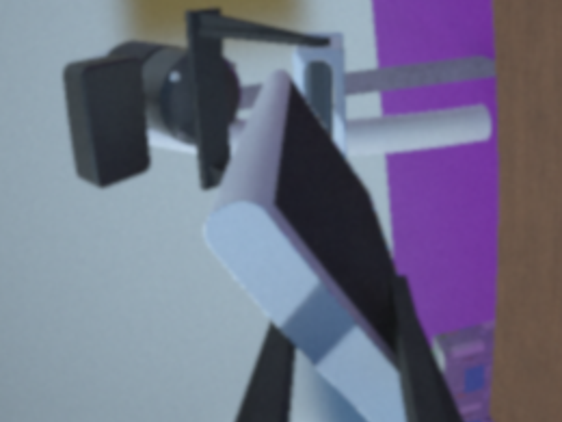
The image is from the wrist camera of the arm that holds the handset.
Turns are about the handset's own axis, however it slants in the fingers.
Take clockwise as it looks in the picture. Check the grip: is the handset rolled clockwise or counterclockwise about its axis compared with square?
counterclockwise

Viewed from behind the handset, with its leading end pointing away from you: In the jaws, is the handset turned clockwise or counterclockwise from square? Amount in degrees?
counterclockwise, 32 degrees
